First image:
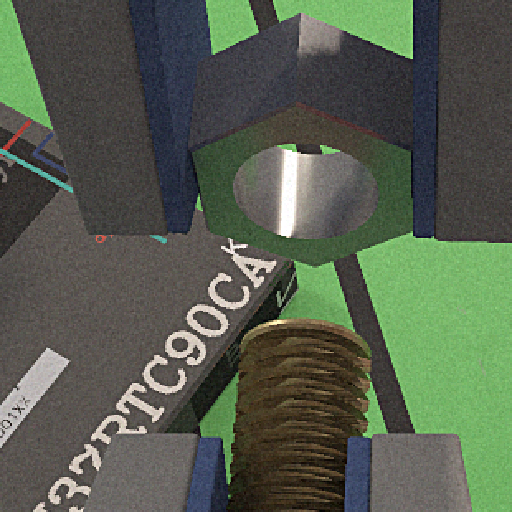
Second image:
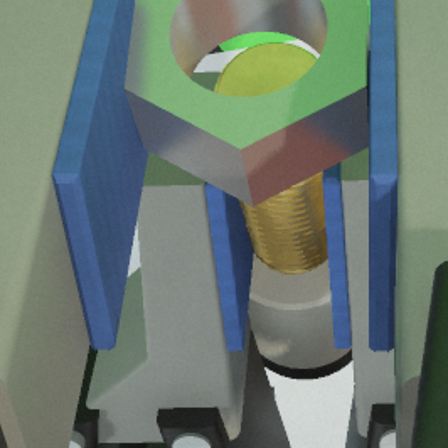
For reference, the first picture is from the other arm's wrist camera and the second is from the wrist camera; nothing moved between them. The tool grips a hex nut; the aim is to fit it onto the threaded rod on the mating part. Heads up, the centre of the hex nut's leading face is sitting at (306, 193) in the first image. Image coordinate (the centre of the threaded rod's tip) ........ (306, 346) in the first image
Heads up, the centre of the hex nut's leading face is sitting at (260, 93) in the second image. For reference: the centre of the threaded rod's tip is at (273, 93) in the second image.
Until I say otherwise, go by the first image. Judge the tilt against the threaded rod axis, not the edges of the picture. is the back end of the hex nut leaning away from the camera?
yes

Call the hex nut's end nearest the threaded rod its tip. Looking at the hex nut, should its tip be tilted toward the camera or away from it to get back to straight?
away

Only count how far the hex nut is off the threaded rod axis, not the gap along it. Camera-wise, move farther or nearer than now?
Farther

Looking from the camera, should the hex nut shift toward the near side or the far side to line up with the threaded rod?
Far side

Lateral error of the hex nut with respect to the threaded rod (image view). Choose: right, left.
Left

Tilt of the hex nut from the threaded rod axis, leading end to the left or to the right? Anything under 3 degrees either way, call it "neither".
neither

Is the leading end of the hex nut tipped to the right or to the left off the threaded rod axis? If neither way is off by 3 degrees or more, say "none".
none

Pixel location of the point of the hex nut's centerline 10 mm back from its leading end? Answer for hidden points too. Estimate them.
(311, 108)

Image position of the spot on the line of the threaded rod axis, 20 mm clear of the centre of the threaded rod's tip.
(319, 157)

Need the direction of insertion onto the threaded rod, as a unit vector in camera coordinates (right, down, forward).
[-0.03, 0.93, -0.35]

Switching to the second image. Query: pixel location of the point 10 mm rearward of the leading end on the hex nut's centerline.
(248, 29)

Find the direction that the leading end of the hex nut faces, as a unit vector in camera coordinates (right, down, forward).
[0.04, 0.58, 0.82]

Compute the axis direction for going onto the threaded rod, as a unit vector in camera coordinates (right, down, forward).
[0.01, 0.48, 0.88]

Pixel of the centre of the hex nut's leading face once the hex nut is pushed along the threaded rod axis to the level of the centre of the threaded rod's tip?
(269, 146)

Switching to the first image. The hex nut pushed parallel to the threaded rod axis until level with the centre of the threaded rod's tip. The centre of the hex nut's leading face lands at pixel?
(297, 316)
